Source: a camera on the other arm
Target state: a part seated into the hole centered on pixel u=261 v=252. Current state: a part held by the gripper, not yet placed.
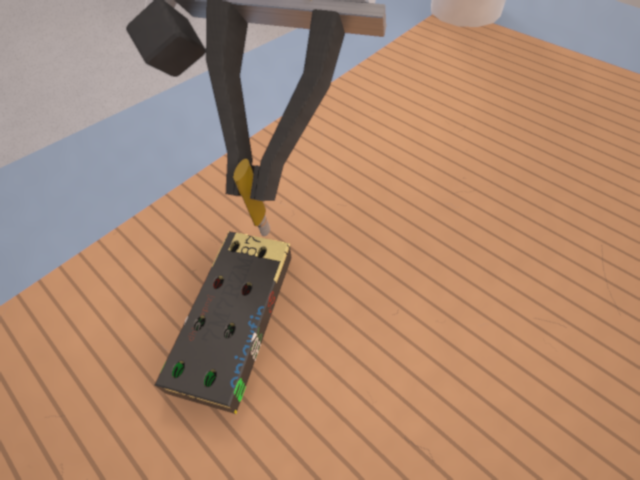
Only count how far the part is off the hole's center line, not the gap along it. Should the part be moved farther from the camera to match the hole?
No
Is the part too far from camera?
Yes
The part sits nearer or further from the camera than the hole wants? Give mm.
Further, 6.9 mm.
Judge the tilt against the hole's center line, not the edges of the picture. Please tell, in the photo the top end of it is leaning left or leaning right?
left
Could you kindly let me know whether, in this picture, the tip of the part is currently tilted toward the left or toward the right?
The tip is tilted toward the right.
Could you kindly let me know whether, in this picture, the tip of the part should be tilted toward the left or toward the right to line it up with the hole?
The tip should be tilted toward the left.
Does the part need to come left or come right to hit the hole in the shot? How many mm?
Left, 5.3 mm
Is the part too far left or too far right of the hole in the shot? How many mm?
Right, 5.3 mm
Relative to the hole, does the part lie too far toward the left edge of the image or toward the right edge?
It lies too far toward the right edge.
